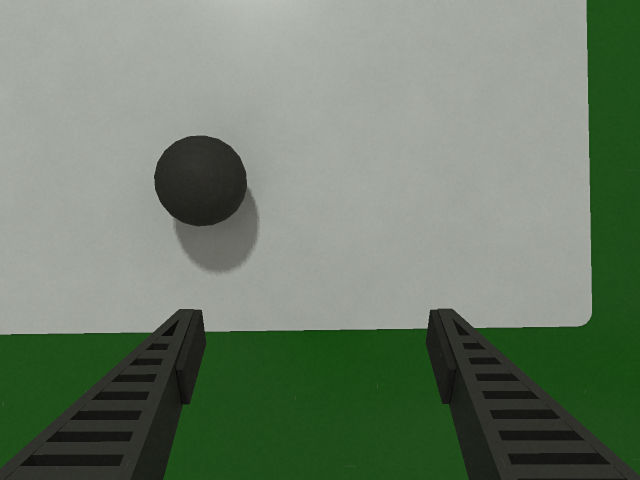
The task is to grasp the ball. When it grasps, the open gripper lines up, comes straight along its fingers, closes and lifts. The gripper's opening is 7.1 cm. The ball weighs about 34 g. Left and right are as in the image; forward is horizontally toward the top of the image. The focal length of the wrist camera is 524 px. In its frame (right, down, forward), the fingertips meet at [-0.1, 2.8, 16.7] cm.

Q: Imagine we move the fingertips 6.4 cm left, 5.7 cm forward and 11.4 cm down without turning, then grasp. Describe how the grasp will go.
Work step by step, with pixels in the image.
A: Open fingertips: [129, 187] and [262, 187]
Their height above the table: 2.1 cm
Way in: clear.
The fingers overlap it by 2.5 cm from their tips.
Width at the pads: 4.7 cm
Once gripped, the pads press on it head-on.
Weight: about 34 g
Center of mass: [201, 181]
The pads can hold that.
Answer: It's held firmly, and lifts cleanly.
